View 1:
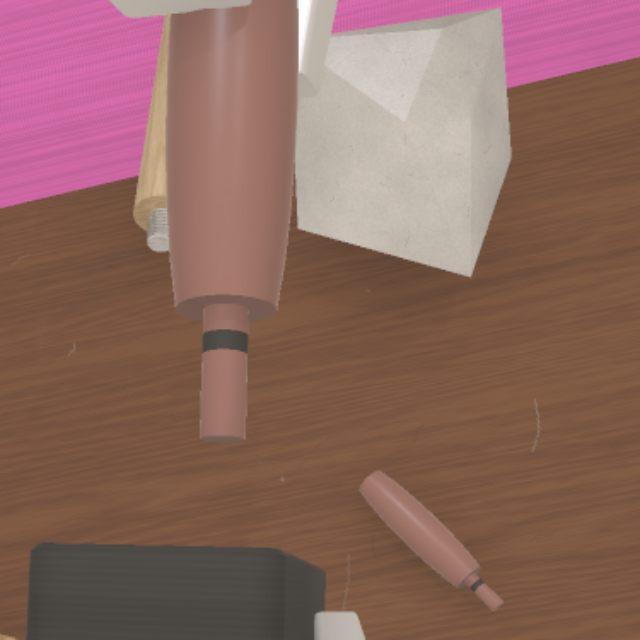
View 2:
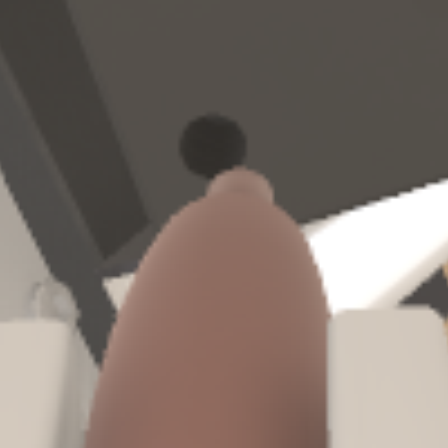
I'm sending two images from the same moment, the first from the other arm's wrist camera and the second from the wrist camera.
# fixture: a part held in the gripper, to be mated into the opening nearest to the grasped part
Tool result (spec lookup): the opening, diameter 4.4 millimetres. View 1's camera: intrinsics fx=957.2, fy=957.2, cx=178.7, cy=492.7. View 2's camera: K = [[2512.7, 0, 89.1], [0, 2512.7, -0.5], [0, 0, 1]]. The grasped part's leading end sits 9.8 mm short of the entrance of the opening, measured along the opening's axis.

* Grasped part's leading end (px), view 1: [222, 439]
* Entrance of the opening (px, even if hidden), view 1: [207, 549]
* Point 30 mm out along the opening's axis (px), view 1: [216, 210]
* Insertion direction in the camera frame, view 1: [-0.03, 0.99, -0.10]
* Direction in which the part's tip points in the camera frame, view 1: [-0.03, 0.99, -0.10]
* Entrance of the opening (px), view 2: [213, 147]
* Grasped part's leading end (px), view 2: [240, 199]
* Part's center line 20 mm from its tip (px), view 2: [226, 325]
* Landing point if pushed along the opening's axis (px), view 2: [246, 147]
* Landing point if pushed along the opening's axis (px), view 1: [219, 550]
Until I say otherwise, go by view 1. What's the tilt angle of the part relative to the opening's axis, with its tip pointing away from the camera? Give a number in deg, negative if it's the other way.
0
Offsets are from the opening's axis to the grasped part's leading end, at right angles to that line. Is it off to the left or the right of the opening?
right
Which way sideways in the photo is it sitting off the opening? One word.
right
